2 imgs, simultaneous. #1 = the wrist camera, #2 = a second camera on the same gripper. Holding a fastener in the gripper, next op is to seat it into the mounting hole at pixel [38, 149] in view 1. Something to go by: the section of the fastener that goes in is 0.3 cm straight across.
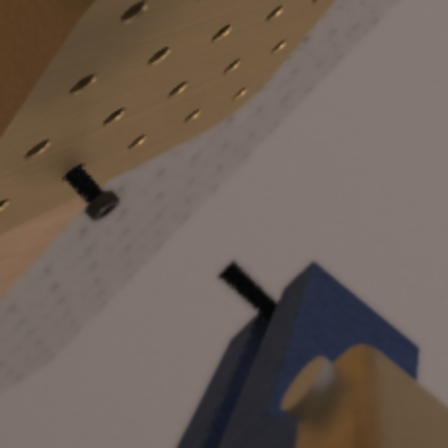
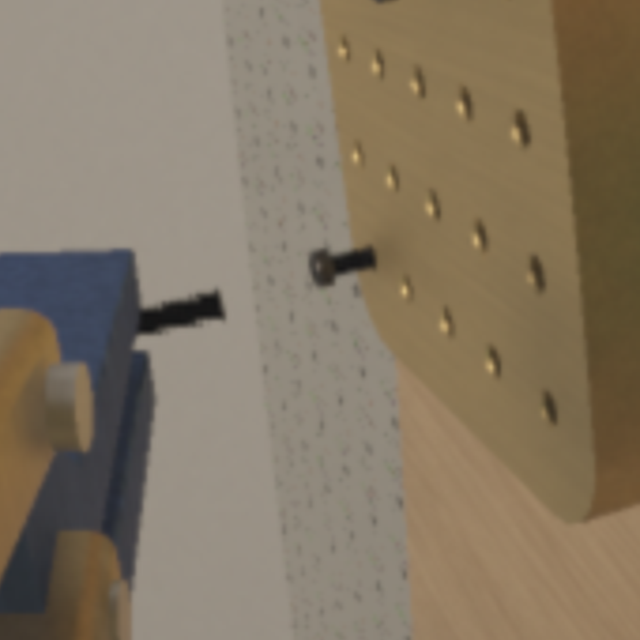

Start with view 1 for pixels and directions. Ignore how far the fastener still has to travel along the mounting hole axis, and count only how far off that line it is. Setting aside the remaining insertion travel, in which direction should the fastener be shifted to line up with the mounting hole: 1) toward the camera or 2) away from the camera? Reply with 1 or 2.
2

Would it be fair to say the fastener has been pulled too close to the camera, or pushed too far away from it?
pulled

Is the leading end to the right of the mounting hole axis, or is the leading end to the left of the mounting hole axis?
right

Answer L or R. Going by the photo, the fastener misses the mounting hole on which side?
R

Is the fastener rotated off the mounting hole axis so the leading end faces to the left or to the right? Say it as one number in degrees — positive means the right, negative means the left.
-5

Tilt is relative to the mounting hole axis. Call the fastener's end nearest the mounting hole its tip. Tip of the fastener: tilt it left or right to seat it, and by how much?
Right by 5°
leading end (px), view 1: [225, 268]
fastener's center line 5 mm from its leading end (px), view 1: [257, 297]
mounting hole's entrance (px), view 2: [520, 129]
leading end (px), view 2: [222, 304]
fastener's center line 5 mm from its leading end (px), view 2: [161, 318]
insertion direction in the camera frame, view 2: [0.96, -0.15, 0.25]
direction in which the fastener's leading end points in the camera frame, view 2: [0.96, -0.20, 0.18]
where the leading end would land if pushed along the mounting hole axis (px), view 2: [529, 235]
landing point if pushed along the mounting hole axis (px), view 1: [75, 100]

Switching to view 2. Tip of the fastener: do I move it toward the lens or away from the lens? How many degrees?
Away from the lens, 5°

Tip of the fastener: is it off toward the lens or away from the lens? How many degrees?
Toward the lens, 5°
